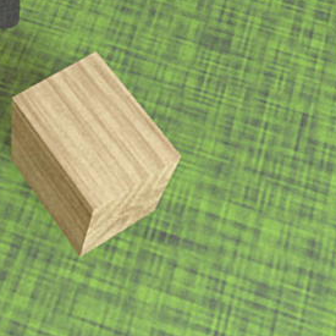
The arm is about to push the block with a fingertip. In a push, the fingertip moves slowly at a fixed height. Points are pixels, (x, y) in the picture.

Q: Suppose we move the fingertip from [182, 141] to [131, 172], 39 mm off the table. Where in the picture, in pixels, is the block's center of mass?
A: [87, 157]

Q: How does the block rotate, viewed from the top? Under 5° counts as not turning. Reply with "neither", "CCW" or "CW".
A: CW
